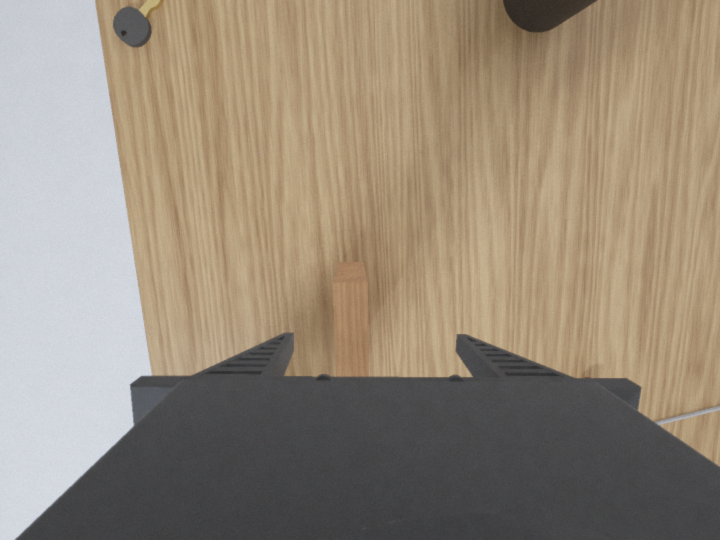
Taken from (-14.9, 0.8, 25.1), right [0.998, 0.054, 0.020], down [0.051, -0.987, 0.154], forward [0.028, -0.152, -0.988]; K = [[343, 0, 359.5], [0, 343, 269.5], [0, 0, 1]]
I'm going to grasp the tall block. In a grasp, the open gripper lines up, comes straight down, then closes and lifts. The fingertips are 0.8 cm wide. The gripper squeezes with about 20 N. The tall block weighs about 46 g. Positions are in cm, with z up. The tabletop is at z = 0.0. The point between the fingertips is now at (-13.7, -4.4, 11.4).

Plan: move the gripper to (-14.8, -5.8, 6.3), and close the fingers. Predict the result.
It's held firmly, and lifts cleanly.

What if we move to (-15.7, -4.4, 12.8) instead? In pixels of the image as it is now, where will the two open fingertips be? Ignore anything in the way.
(236, 352) and (416, 353)

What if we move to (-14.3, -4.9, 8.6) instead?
(291, 331) and (427, 332)

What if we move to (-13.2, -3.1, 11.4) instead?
(307, 312) and (471, 314)

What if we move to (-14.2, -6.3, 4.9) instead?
(303, 333) and (414, 333)

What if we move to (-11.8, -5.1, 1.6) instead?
(344, 303) and (440, 304)

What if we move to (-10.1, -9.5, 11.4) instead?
(373, 456) and (525, 456)

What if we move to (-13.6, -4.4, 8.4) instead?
(307, 320) and (441, 321)

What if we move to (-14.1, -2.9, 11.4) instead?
(284, 307) and (449, 309)
